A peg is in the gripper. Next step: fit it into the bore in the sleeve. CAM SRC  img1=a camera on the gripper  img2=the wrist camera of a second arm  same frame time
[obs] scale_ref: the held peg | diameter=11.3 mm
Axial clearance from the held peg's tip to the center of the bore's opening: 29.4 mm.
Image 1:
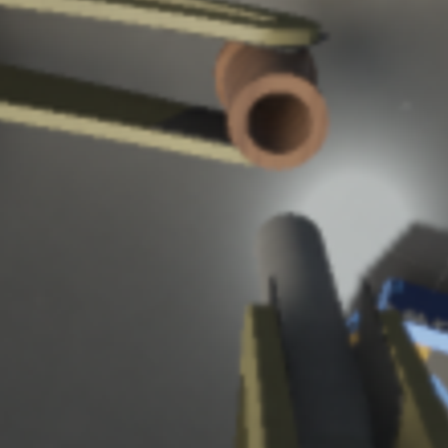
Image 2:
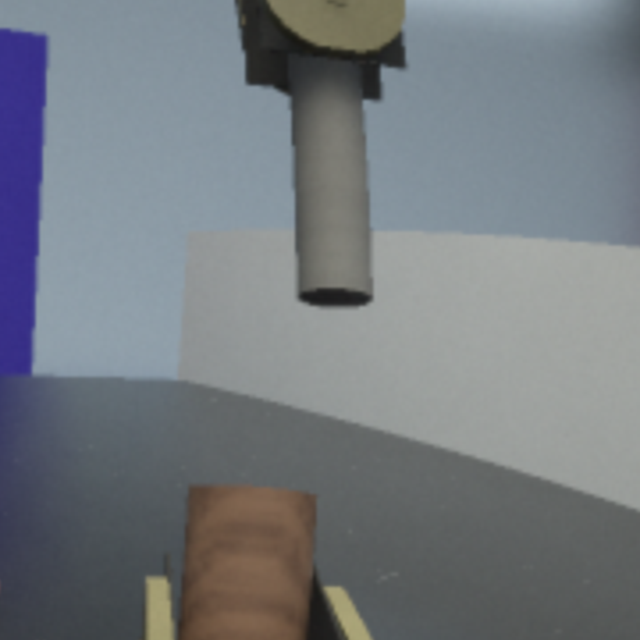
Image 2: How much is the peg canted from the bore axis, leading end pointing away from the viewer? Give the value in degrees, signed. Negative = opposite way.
1
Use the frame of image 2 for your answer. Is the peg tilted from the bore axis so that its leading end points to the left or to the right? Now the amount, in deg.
Right, 1 degree
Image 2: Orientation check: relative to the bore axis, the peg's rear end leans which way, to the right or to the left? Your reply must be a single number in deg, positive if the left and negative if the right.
1
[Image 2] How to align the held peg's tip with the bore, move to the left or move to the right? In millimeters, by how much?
Left, 10.8 mm
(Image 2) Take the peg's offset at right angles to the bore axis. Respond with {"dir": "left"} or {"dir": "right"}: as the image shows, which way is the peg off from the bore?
{"dir": "right"}
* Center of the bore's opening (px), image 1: (279, 123)
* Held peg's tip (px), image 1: (289, 245)
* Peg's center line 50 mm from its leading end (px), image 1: (320, 408)
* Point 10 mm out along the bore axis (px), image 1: (284, 140)
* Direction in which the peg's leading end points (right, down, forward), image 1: [0.13, -0.48, 0.87]
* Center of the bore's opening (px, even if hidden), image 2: (252, 491)
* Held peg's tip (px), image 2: (334, 298)
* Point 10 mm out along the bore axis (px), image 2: (256, 421)
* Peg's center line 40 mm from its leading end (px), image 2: (323, 59)
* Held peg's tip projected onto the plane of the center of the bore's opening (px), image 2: (327, 498)
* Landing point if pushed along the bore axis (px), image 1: (274, 179)
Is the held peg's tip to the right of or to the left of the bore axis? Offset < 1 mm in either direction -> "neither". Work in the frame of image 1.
Left
